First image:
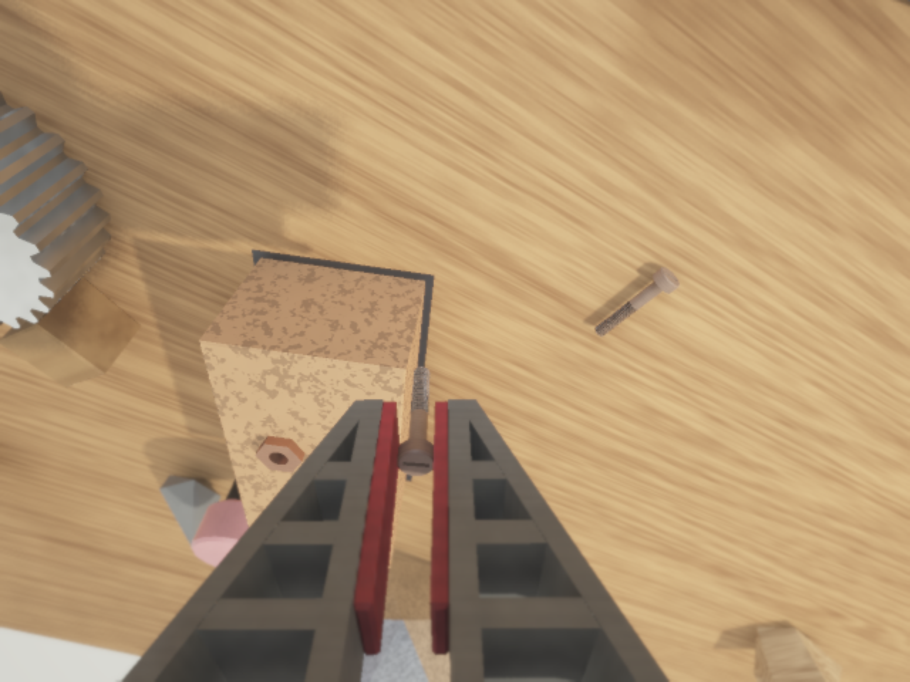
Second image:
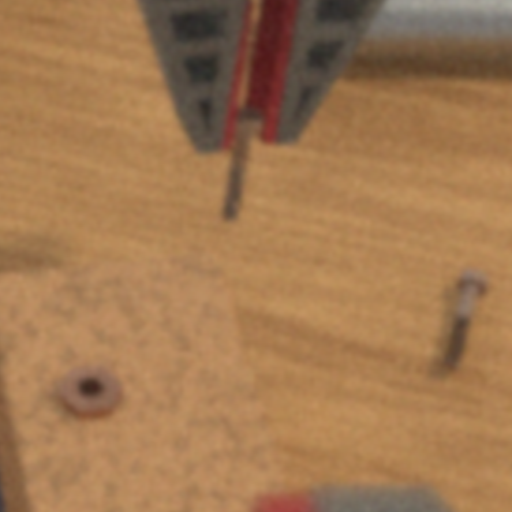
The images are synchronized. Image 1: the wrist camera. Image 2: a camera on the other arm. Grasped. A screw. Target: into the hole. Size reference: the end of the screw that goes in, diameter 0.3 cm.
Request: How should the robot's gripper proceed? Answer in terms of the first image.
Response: Tilt the screw's rear end 3° left and 5° farther from the camera, pivoting on its leading end. Shift the screw 21.7 mm left and 39.4 mm farther from the camera. Then guide it straight in.
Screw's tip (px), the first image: (421, 372)
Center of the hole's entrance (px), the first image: (278, 458)
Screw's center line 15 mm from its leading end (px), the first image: (418, 432)
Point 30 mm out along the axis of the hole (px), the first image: (220, 593)
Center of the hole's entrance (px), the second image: (90, 387)
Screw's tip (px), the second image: (229, 217)
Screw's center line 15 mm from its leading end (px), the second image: (241, 147)
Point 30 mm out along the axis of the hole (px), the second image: (94, 254)
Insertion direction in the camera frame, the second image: [0.02, 0.71, 0.71]
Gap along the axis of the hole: 1.3 mm
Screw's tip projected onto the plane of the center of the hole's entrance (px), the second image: (229, 223)
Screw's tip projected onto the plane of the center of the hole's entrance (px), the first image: (422, 367)
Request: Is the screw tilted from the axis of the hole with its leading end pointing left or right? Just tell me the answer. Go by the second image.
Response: Left
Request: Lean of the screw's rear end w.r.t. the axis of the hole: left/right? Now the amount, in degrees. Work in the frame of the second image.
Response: 3° right
